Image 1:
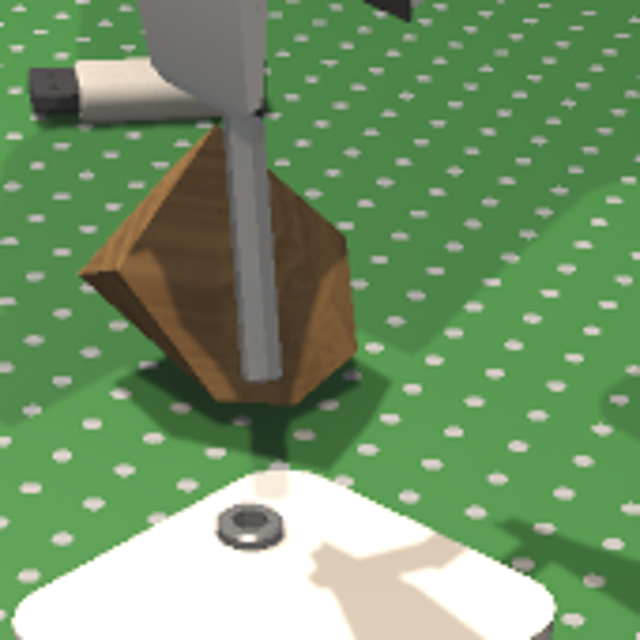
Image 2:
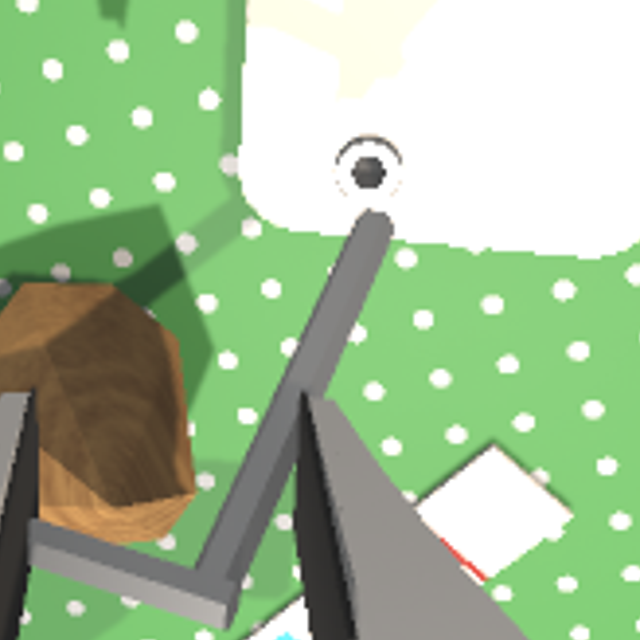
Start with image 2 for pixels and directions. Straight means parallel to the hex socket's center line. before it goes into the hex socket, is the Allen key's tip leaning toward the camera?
yes

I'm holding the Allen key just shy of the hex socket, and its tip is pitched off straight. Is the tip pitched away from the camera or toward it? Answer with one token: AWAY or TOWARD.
TOWARD

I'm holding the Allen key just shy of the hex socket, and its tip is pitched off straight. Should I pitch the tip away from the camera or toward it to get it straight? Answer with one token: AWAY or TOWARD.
AWAY

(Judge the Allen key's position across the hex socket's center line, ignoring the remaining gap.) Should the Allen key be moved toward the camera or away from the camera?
away from the camera

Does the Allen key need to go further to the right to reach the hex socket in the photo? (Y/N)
N

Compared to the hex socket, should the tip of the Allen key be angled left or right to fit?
Left.
